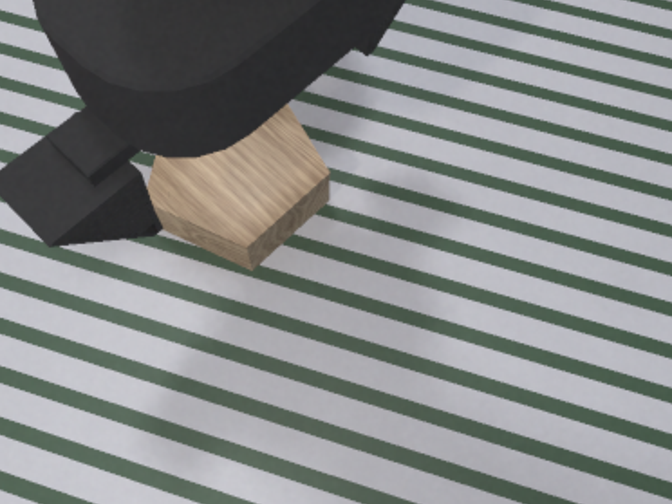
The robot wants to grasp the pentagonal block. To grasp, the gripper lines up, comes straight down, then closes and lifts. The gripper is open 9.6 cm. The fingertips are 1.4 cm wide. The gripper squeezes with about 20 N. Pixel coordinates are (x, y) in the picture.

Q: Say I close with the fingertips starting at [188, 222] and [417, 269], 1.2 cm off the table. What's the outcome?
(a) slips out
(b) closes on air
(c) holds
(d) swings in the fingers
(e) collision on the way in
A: e
